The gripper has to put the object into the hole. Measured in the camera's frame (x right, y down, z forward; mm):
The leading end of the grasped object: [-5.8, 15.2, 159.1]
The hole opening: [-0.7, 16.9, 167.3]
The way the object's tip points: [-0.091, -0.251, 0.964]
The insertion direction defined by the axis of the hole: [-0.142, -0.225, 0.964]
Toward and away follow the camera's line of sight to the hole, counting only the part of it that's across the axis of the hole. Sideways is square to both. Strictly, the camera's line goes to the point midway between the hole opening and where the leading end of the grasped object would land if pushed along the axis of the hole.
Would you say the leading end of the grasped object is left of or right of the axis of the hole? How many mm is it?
Left, 4.6 mm
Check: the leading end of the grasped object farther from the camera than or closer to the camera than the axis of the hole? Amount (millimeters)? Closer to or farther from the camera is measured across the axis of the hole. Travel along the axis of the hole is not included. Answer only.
Closer, 5.3 mm
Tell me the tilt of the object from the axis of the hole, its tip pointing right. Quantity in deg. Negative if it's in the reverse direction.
3
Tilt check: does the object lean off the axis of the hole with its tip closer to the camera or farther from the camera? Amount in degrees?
0°
